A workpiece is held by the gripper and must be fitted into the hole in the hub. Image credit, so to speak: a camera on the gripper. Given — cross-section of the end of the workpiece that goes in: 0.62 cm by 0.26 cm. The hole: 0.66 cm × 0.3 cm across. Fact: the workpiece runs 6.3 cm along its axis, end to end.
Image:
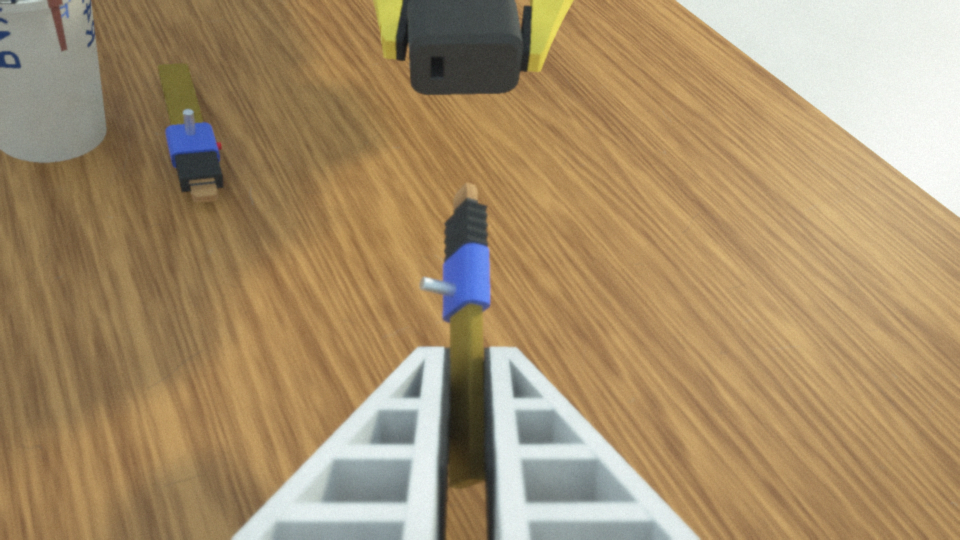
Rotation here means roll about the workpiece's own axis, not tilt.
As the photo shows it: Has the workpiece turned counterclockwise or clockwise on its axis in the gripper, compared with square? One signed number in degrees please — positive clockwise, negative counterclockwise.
28
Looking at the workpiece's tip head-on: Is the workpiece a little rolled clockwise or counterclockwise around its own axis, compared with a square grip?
Counterclockwise
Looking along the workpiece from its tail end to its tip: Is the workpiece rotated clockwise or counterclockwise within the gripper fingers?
Clockwise
